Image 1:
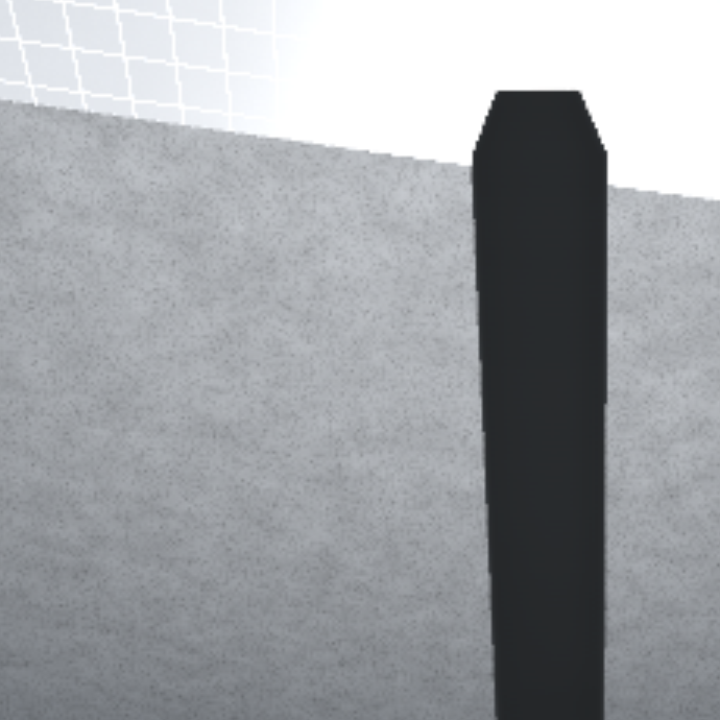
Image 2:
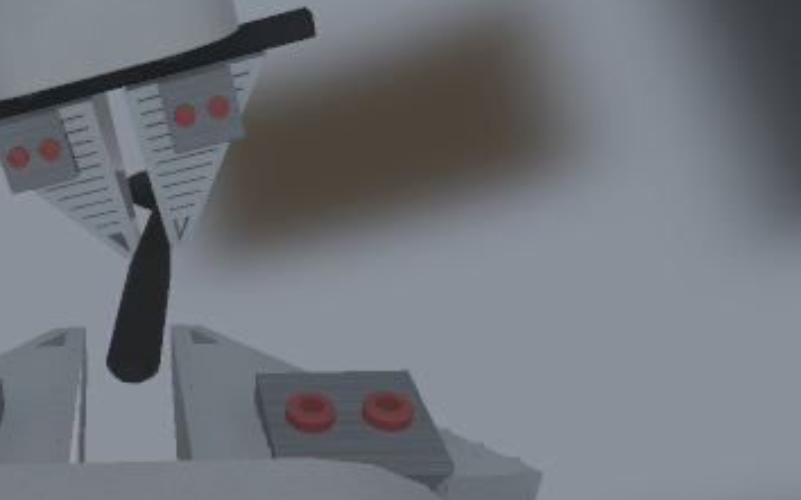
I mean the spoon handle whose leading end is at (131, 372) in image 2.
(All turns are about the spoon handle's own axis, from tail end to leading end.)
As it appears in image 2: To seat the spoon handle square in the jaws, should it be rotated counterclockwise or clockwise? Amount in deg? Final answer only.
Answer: 18° counterclockwise
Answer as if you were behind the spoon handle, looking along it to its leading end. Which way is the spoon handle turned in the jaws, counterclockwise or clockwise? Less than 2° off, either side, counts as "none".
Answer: counterclockwise
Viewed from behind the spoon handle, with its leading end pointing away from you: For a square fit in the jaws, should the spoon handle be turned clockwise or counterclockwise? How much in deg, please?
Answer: 18° clockwise
